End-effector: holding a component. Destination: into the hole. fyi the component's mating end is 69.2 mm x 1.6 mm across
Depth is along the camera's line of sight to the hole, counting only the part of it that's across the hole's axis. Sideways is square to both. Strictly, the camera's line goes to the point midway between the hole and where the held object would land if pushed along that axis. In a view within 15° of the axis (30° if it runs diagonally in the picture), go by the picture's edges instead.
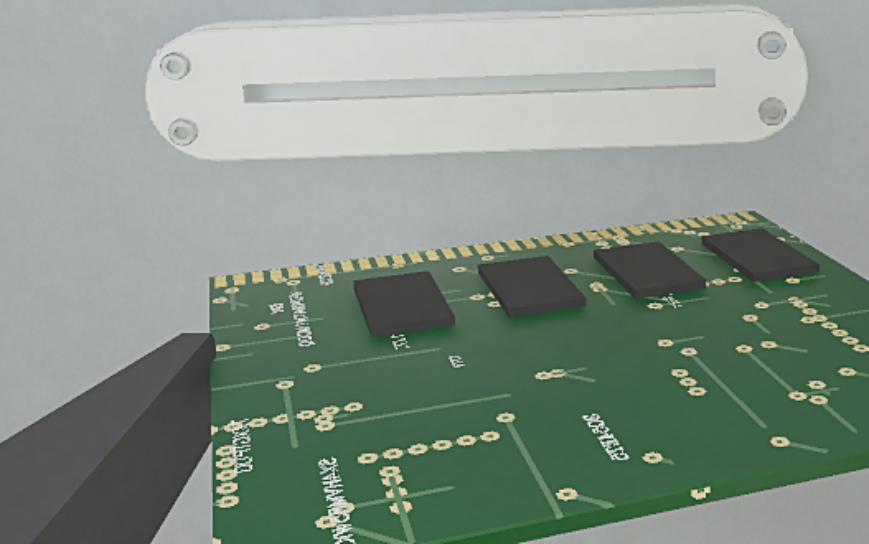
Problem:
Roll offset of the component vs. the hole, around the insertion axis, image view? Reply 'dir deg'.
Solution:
cw 2
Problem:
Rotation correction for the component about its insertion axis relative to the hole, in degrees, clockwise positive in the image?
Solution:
-2
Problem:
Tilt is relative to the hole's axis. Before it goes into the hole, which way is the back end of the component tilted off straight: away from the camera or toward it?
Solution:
The back end is tilted 10° toward the camera.
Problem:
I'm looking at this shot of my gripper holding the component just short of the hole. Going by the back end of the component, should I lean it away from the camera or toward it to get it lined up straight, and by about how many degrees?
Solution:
Away from the camera, 10°
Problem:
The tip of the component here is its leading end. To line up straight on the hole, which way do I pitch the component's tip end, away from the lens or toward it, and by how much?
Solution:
Toward the lens, 10°
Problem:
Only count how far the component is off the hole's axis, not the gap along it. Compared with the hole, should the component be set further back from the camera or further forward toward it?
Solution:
Further forward
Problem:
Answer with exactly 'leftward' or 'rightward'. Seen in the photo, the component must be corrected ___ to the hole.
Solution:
leftward
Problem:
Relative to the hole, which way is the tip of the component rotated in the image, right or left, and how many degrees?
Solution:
Left, 18 degrees
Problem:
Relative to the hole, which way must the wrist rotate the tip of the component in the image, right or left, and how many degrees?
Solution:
Right, 18 degrees
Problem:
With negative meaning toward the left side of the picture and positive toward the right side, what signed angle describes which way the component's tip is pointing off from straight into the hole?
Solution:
-18°
